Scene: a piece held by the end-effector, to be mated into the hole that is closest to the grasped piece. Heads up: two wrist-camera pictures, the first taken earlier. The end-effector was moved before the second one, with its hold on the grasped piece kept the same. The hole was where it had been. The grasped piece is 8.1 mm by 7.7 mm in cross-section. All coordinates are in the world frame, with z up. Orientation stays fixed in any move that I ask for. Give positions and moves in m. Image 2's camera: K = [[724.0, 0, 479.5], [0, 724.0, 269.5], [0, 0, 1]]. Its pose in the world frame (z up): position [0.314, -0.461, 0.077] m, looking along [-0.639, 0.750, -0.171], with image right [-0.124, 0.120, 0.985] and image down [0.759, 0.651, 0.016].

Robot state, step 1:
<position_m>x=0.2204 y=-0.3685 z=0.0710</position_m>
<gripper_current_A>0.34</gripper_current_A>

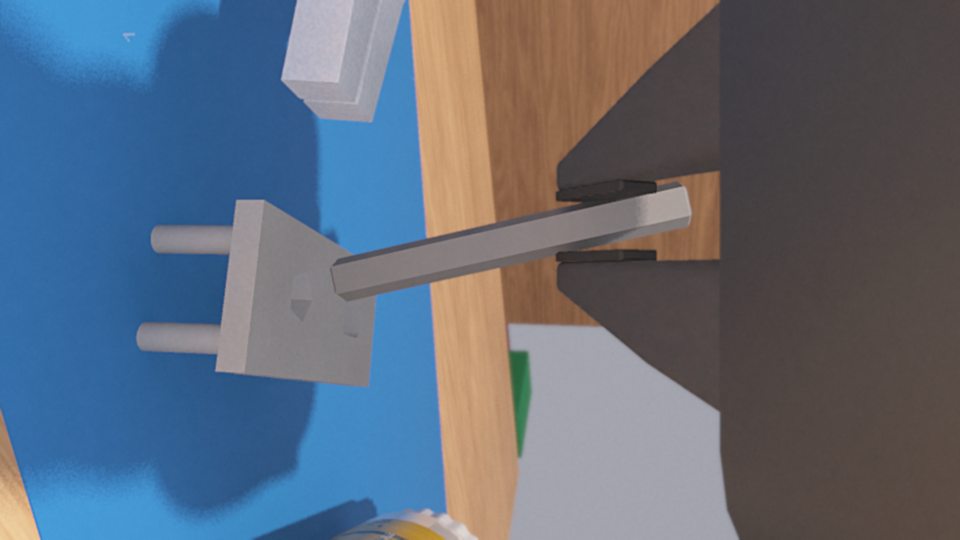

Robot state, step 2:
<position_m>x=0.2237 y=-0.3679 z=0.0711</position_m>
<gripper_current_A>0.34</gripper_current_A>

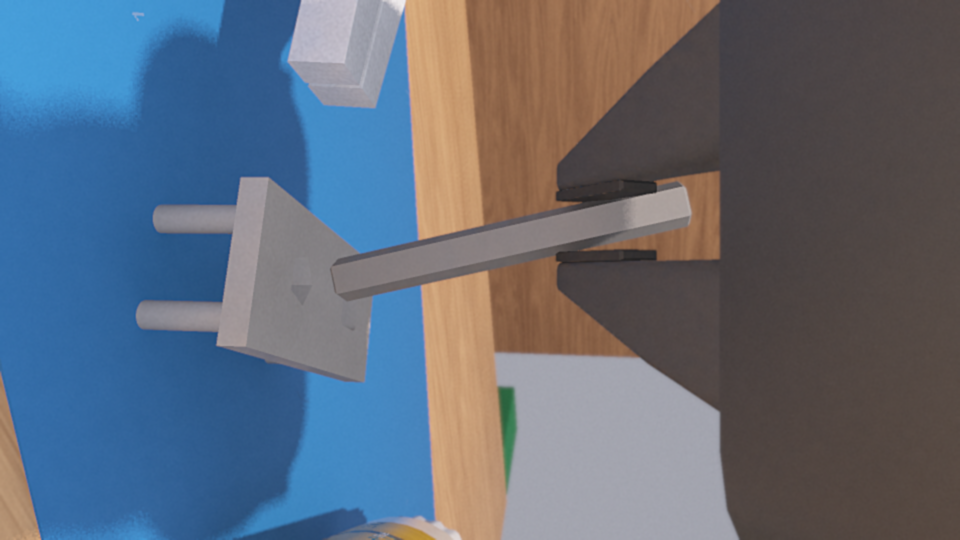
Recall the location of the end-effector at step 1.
x=0.2204 y=-0.3685 z=0.0710
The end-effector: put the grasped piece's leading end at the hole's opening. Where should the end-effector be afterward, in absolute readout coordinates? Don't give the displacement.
x=0.2233 y=-0.3677 z=0.0640
